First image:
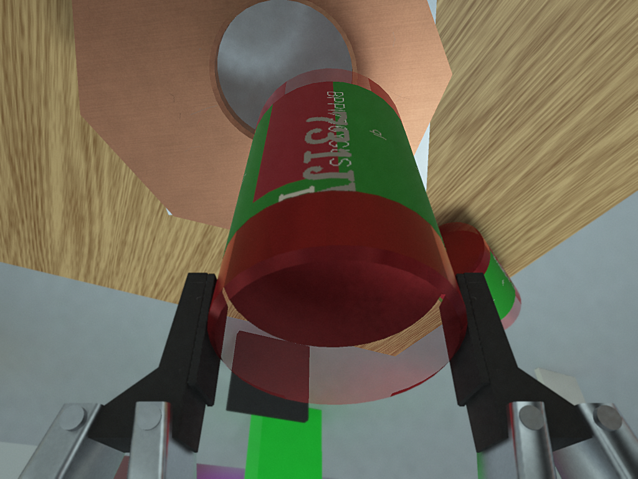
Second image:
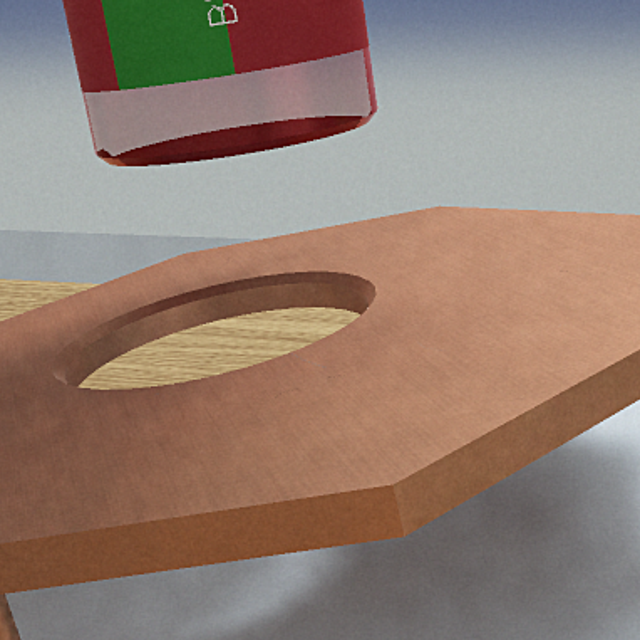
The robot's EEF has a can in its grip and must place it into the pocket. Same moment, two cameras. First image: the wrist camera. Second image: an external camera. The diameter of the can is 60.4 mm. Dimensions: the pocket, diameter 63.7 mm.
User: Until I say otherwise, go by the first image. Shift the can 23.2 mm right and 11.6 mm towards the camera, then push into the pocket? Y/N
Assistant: No. That move goes the wrong way. Tilt the can's back end 4° towards the camera, pivoting on its leading end. Shift the can 23.2 mm left and 11.6 mm towards the camera. Then push it straight in.
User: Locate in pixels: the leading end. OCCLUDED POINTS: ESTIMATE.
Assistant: (328, 140)
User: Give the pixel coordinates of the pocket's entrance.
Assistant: (283, 80)
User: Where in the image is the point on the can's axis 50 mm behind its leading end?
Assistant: (331, 214)
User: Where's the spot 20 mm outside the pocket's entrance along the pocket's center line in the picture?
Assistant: (279, 94)
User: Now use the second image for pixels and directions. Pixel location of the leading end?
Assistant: (238, 139)
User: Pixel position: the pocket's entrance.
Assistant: (214, 324)
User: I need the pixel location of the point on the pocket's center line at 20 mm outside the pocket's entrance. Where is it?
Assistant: (190, 230)
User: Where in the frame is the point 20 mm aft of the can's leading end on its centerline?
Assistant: (222, 42)
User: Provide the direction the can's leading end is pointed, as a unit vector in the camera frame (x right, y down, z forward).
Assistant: [0.15, 0.94, 0.32]
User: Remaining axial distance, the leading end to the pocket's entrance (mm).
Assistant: 32.4 mm
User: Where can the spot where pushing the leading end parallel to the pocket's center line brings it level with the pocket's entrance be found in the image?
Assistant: (273, 284)
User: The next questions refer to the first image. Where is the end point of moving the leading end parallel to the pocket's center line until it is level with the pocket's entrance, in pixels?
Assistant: (329, 112)
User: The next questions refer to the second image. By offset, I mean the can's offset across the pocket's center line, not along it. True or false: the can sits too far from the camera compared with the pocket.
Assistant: True
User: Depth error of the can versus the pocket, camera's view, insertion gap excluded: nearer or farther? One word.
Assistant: farther
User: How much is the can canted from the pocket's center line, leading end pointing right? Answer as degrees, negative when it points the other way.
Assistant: -4
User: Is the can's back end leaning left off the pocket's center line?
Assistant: No
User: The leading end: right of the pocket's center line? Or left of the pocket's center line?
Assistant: Right
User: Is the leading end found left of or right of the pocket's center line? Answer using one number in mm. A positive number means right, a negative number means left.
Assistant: 14.3
